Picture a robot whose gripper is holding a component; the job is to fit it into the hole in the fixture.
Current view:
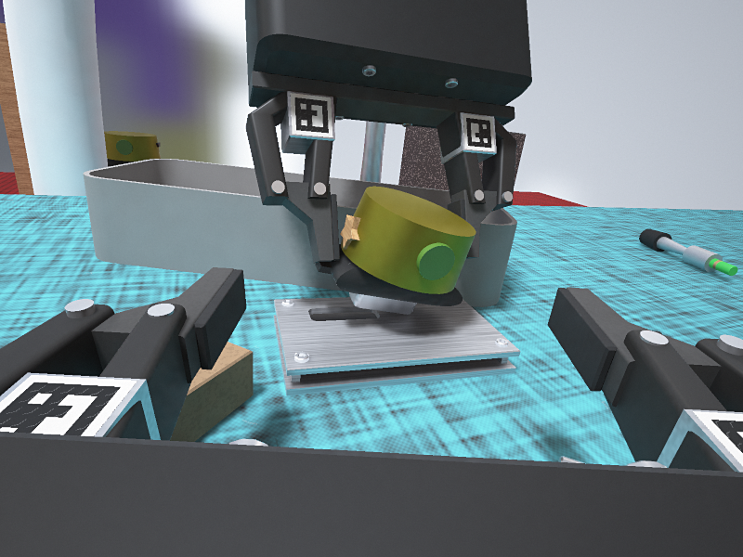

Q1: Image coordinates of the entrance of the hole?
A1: (344,313)

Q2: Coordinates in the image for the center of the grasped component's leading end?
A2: (380,304)

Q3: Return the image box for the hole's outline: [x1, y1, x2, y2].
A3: [308, 306, 379, 321]

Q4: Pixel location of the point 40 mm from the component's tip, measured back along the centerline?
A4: (416,221)

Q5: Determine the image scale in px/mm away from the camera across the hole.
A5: 1.1

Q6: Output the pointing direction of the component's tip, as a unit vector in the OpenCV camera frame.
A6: [-0.35, 0.85, 0.40]

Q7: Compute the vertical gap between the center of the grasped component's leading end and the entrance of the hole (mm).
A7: 4.3 mm

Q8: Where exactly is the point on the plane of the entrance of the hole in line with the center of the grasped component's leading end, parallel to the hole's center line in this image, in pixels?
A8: (379,313)

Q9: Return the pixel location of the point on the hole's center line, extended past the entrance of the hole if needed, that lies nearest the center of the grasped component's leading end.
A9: (345,304)

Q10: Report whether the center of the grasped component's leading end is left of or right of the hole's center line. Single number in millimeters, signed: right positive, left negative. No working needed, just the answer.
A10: 15.1

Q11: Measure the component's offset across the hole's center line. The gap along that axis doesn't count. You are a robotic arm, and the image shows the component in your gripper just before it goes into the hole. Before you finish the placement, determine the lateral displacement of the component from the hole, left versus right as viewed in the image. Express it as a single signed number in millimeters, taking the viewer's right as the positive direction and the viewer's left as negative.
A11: +15.1 mm

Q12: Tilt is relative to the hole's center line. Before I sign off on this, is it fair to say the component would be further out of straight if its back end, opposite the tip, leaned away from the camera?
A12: No

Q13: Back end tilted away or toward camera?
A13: toward

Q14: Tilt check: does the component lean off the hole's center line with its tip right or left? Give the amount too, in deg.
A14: left, 14°

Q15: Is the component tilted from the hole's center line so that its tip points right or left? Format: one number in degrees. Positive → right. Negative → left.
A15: -14

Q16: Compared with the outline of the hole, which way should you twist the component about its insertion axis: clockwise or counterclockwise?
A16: Twist it clockwise.

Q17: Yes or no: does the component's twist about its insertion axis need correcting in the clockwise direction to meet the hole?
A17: Yes

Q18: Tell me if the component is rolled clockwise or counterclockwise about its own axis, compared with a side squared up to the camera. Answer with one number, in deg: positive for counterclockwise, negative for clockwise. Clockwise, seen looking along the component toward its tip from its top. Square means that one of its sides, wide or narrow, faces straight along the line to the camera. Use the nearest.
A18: 31

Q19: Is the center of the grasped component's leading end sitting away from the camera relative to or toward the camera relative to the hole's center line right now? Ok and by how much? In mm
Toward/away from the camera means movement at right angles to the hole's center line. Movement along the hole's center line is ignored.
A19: away, 3.5 mm
